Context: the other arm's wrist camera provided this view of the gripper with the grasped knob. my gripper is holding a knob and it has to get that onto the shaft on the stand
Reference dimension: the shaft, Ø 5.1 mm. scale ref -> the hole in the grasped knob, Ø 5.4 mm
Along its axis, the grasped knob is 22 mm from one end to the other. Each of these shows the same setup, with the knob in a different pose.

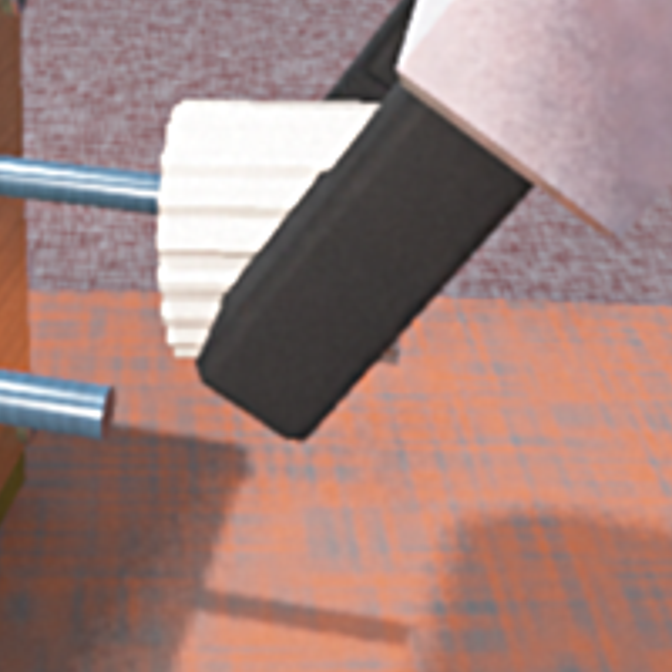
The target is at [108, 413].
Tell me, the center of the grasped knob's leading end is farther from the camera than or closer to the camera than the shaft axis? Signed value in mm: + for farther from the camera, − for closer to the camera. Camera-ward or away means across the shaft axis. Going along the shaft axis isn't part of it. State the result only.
11.2

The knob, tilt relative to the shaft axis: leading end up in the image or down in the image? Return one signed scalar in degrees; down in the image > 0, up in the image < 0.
7

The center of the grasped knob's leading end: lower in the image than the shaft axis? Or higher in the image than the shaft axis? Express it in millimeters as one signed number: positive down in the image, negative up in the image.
-18.5

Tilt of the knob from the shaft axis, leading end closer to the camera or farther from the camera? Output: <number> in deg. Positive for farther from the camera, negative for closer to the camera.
-1

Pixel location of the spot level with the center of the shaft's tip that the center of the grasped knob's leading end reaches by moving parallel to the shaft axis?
[160, 226]

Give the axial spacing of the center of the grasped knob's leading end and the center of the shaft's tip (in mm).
2.2

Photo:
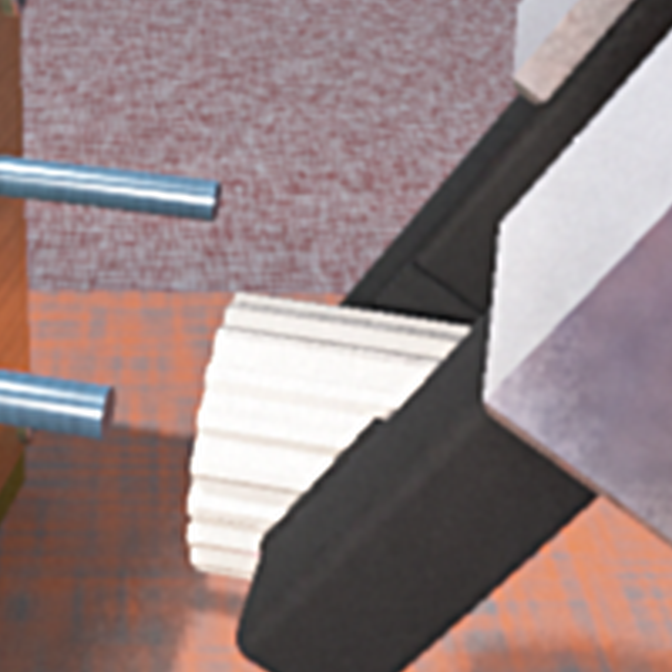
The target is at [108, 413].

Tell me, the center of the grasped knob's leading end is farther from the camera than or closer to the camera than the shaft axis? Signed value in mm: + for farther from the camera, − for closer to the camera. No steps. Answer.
0.0

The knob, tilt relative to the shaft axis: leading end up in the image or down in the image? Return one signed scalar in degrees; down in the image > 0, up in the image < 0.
0

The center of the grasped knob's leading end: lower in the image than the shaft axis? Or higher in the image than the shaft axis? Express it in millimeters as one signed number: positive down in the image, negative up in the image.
0.0

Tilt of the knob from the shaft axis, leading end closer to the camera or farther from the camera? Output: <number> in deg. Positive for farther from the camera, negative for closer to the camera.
0

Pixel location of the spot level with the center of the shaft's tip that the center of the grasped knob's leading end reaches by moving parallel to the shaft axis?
[108, 413]

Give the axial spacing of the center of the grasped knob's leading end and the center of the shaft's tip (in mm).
10.6

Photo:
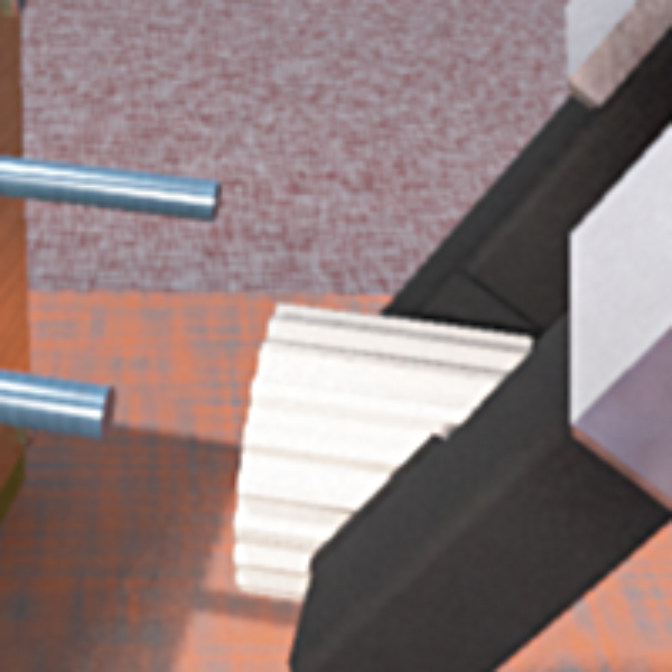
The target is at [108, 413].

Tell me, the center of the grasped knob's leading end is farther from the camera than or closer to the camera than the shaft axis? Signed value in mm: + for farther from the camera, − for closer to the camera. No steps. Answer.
-3.8

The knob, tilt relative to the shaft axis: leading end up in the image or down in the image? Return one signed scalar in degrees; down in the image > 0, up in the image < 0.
1

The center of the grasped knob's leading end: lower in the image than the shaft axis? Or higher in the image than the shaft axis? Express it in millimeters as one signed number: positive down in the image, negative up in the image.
0.8

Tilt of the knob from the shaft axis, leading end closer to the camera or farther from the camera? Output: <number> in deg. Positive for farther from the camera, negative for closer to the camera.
0

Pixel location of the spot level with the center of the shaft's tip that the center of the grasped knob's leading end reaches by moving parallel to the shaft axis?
[97, 420]

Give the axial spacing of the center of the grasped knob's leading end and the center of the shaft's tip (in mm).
15.2

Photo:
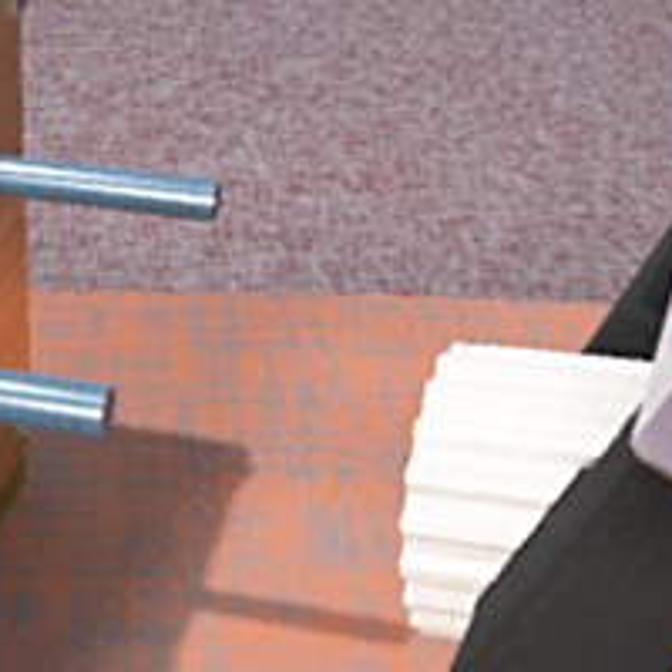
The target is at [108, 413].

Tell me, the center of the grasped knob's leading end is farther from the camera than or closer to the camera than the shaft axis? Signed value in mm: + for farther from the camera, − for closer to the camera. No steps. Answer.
-3.2

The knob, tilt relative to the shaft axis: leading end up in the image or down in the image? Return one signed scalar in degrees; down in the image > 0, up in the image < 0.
2

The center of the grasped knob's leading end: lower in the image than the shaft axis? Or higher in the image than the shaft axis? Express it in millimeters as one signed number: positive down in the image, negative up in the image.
1.8

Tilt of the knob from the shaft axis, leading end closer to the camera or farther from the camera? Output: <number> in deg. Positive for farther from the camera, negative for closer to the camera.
15

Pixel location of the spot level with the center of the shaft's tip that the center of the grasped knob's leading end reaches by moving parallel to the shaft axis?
[97, 431]

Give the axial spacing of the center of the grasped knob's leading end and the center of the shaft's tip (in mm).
31.5

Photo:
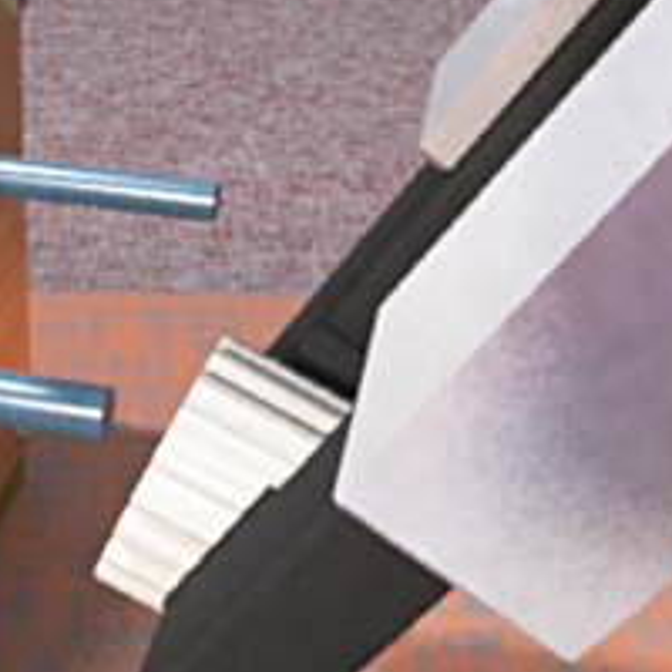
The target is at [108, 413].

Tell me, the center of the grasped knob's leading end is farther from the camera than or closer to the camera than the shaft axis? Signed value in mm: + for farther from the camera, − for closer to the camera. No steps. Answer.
1.8

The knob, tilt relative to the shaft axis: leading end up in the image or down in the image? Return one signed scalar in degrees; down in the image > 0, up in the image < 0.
-20

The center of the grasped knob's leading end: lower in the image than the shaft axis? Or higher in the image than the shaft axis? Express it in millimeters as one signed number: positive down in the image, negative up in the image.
3.1

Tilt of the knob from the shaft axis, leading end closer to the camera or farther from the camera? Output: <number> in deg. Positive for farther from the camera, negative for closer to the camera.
-9

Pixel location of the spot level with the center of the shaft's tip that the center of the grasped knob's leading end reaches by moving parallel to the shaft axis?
[107, 446]

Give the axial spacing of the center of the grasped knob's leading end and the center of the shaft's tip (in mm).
5.2

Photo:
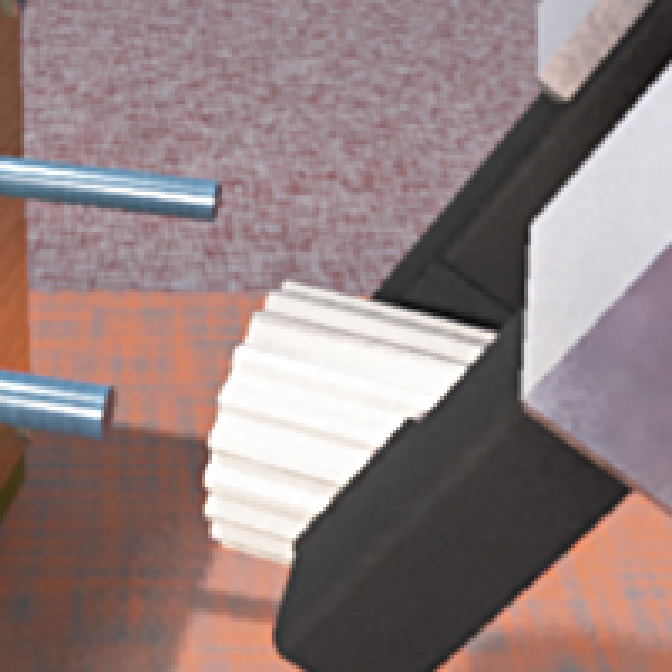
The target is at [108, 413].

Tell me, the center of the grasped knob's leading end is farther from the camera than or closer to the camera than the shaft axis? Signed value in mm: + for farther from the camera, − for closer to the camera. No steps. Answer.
4.3

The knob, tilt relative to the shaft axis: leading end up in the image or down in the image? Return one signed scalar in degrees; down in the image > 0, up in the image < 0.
-6

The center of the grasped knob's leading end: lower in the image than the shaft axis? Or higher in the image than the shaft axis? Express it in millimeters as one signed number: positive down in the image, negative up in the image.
-2.1

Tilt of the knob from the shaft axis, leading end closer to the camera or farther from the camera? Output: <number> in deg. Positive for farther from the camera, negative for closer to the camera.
10

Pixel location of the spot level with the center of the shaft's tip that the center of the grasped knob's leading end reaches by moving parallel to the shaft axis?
[121, 392]

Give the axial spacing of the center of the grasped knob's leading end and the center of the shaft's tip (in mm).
13.6

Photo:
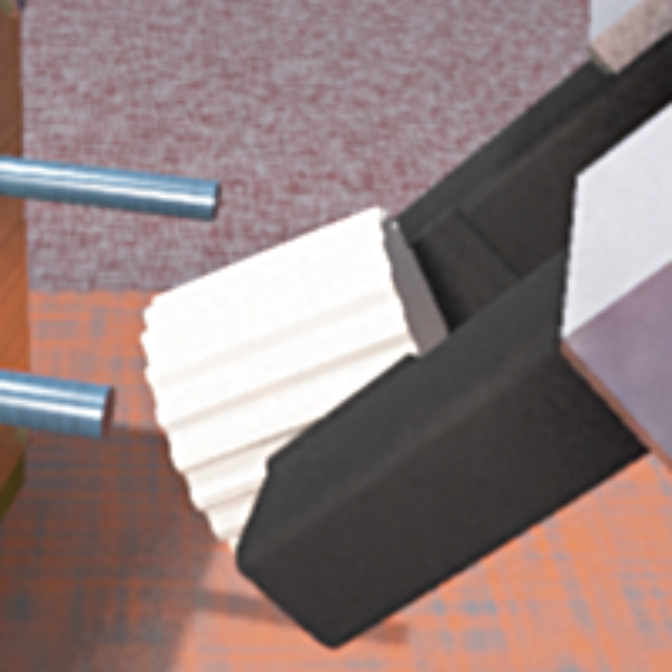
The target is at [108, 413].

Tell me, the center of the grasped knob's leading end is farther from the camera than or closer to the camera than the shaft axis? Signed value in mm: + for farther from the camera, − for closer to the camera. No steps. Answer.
-0.1

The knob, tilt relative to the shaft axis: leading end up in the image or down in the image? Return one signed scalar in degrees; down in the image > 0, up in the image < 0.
28

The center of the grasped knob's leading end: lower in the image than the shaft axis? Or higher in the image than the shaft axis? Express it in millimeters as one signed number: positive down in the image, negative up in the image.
-0.1

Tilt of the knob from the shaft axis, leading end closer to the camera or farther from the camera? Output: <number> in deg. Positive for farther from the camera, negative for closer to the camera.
11

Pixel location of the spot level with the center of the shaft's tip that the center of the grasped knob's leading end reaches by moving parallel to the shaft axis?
[107, 412]

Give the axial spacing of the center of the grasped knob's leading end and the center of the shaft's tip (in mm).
9.7

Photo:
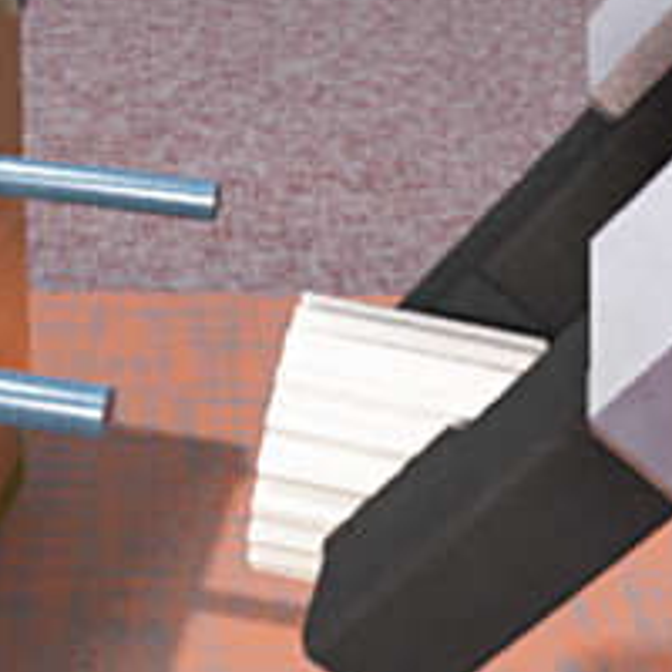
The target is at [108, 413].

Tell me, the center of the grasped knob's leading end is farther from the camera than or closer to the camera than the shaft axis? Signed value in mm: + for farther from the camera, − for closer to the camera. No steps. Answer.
0.8

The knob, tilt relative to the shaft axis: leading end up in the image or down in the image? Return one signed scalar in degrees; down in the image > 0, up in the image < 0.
-3

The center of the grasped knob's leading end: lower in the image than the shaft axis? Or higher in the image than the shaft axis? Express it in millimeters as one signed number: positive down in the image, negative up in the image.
-1.0

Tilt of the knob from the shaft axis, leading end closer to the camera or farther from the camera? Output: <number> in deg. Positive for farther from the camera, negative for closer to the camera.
-1

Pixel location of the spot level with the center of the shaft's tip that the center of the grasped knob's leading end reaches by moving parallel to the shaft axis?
[111, 403]

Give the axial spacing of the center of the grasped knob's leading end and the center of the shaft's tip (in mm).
16.0
